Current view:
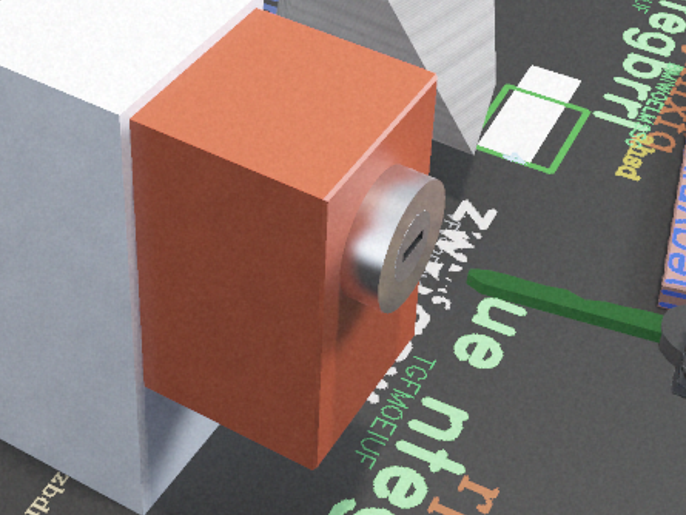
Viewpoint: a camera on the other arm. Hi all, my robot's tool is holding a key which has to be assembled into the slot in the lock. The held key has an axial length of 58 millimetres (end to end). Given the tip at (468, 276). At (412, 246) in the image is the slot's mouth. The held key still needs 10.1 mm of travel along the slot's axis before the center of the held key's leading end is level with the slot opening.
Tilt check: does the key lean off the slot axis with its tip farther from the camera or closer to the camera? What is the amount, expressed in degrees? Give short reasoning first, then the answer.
If it were straight, the key would be seen about 75° from end-on
It's seen about 84° from end-on
Its back end leans 84 - 75 = 9° farther from the camera, so its tip points closer to the camera
So: Closer, 9°
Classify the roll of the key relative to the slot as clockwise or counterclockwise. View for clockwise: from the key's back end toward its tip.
Clockwise
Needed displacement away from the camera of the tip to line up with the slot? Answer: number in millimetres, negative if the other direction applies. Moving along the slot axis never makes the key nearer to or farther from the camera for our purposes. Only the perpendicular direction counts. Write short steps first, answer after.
Tip at (468, 276), slot at (412, 246)
Gap along the axis ≈ 10.1 mm
Pushed straight in, it lands at (415, 253)
Its miss has a component of 5.6 px farther from the camera
Scale that way ≈ 1.76 px/mm
Offset = 5.6 / 1.76 = 3.2 mm
So: -3.2
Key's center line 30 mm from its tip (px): (643, 324)
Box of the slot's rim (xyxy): [402, 228, 423, 264]
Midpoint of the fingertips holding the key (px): (684, 341)
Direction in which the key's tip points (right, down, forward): [-0.95, -0.23, 0.23]
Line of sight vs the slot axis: 72°
